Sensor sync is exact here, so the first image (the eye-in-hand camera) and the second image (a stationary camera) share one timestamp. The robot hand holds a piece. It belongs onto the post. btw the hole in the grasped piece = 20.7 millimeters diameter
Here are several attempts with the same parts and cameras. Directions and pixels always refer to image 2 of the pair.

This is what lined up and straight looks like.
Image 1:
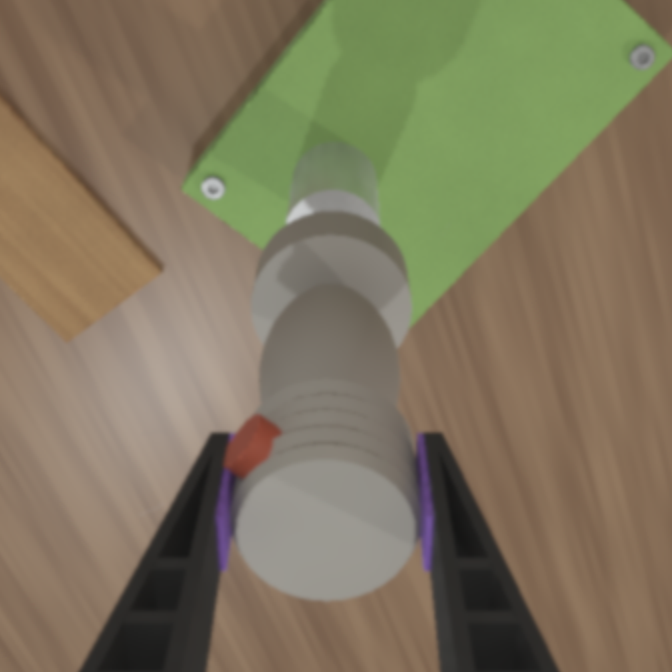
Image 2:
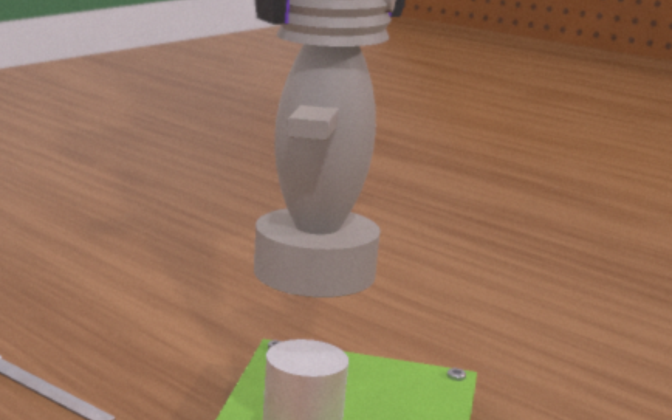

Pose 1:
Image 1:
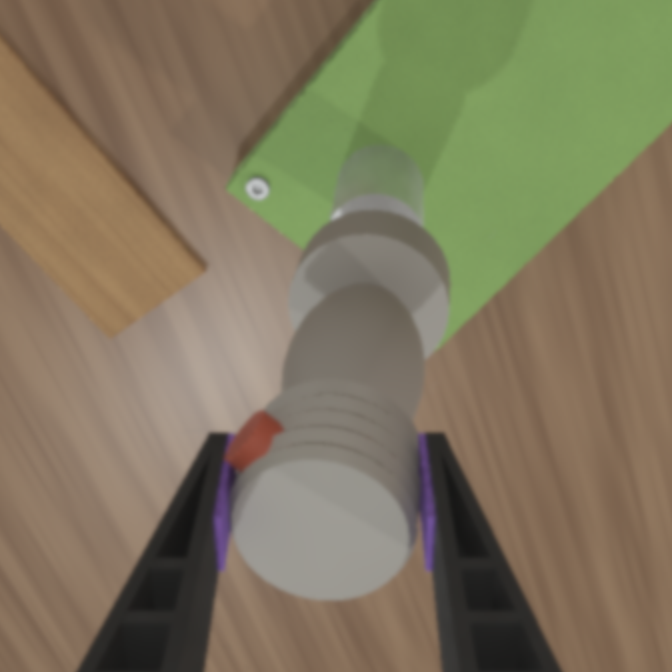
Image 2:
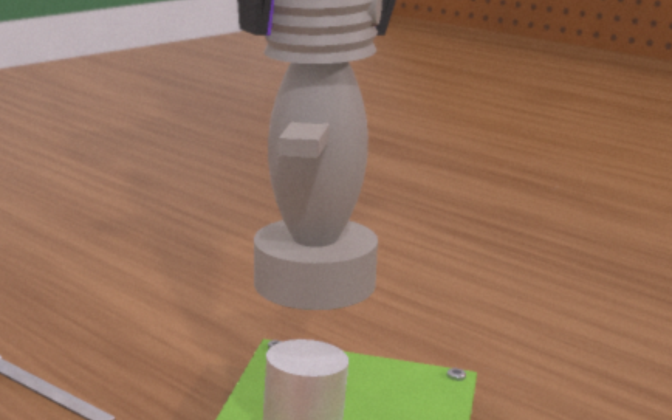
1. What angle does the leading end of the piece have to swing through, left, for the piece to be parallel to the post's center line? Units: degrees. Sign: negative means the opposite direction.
3

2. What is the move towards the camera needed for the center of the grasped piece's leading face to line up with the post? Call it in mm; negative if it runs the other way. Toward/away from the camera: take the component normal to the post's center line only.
0
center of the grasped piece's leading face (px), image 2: (314, 284)

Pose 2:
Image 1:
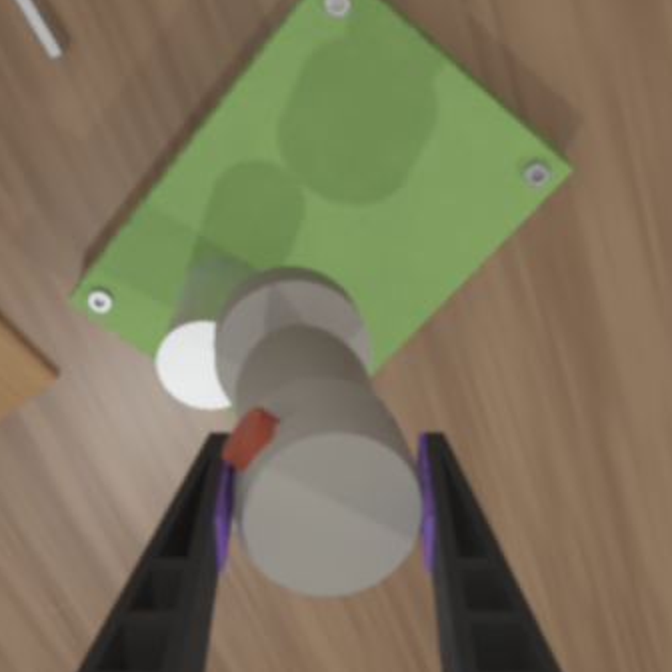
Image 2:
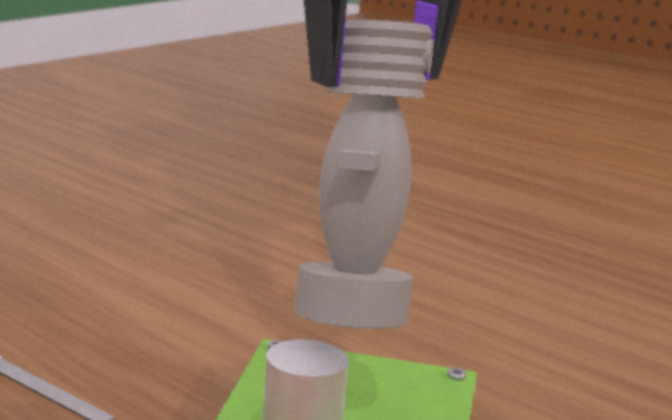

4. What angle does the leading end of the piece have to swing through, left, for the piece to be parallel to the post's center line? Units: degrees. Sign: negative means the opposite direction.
-1

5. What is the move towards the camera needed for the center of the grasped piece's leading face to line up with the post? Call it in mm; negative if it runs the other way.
16
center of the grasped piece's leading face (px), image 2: (350, 316)

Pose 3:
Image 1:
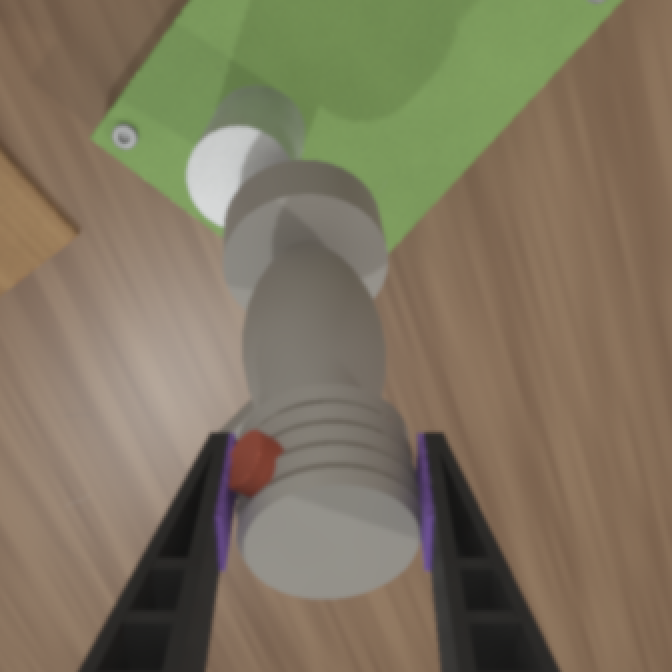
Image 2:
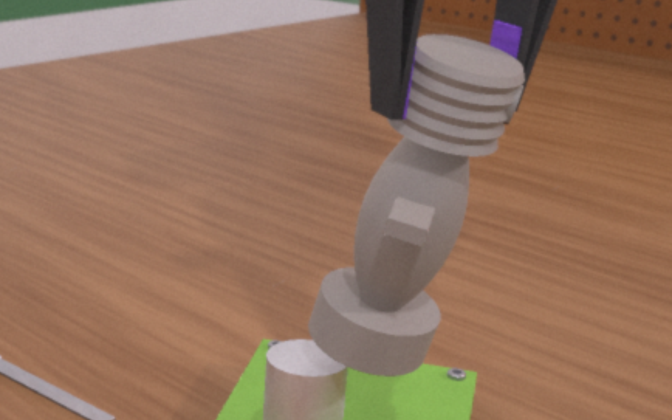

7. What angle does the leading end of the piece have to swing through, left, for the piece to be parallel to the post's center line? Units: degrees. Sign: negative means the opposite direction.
-12
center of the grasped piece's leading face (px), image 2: (365, 340)

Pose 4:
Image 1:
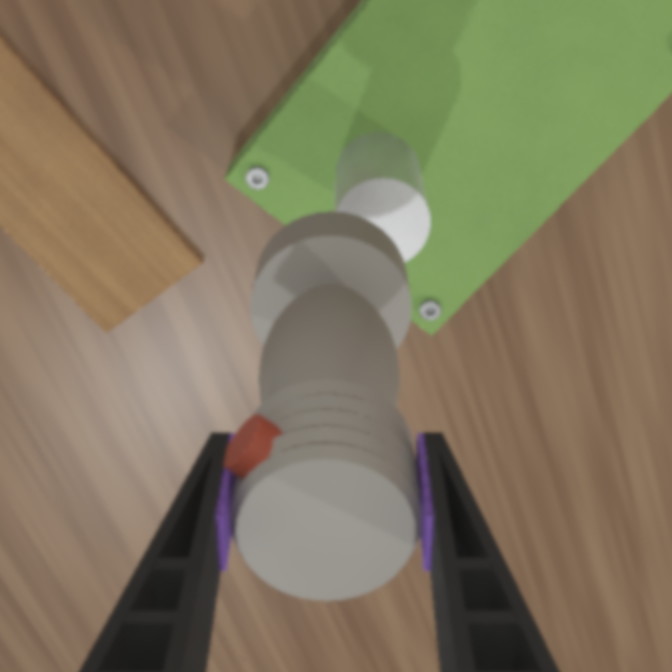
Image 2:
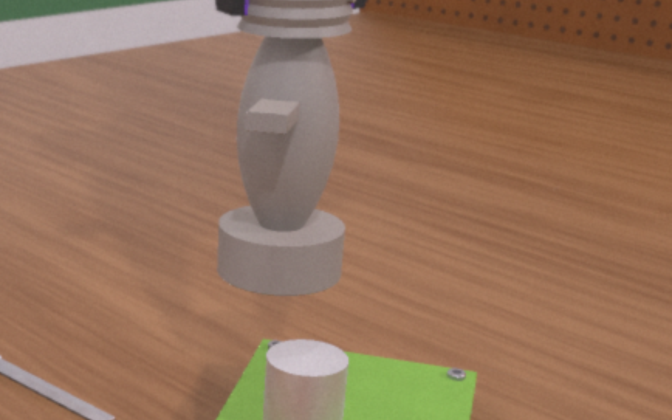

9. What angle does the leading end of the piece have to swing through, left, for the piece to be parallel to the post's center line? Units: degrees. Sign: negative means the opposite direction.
0

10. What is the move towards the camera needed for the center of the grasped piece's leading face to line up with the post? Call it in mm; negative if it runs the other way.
-6
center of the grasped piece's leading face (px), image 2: (278, 272)

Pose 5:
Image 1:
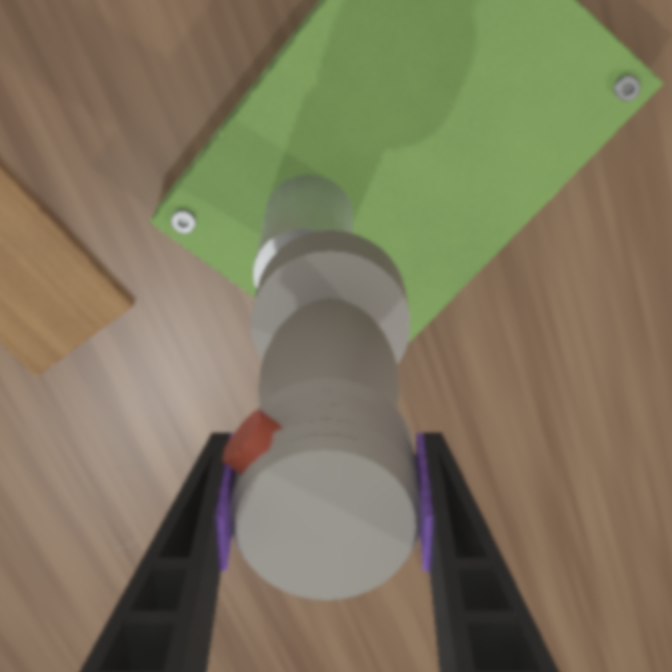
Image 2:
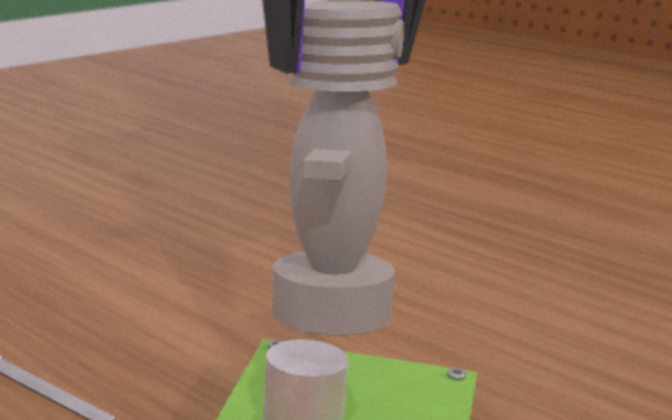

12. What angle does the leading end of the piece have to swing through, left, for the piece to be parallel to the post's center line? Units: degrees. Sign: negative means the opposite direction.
2

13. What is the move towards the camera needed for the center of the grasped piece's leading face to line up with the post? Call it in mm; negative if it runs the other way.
2
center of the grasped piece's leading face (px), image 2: (331, 314)
